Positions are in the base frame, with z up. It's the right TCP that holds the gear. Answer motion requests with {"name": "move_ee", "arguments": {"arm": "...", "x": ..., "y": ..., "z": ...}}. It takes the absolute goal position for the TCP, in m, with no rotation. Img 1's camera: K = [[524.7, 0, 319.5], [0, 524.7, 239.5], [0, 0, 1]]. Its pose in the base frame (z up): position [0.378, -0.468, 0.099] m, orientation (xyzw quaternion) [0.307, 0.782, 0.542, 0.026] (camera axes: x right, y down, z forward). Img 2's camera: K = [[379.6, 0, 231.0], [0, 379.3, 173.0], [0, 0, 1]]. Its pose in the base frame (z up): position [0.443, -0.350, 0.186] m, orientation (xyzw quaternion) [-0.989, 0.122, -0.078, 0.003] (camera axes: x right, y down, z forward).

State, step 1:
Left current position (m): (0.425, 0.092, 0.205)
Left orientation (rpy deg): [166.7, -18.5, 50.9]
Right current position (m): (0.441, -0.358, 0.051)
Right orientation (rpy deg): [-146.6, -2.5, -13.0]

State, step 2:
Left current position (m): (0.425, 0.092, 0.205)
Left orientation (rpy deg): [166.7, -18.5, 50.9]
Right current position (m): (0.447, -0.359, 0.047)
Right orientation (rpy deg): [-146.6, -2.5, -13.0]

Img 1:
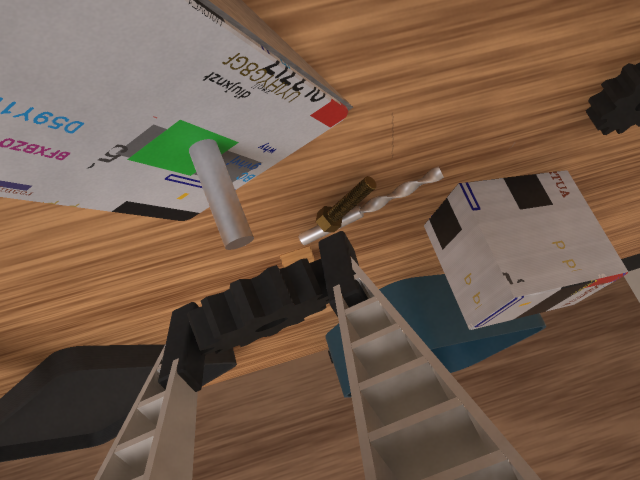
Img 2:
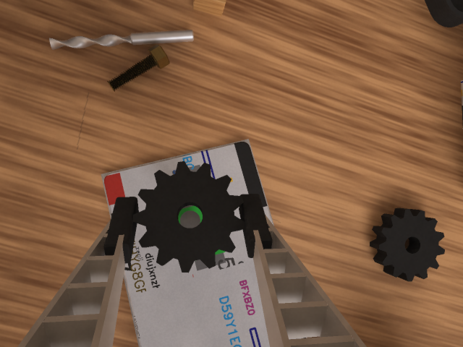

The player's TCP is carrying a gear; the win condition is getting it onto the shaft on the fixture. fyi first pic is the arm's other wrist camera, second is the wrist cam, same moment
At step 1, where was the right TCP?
(0.441, -0.358, 0.051)
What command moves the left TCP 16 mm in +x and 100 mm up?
{"name": "move_ee", "arguments": {"arm": "left", "x": 0.441, "y": 0.092, "z": 0.305}}
